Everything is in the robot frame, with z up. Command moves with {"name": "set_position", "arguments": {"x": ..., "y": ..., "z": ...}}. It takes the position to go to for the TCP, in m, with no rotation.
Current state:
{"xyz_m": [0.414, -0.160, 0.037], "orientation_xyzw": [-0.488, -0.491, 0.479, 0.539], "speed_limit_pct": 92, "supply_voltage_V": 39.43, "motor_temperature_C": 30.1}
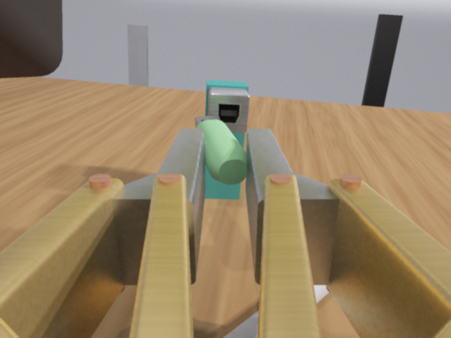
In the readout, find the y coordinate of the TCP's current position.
-0.160 m

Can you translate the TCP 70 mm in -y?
{"name": "set_position", "arguments": {"x": 0.414, "y": -0.230, "z": 0.037}}
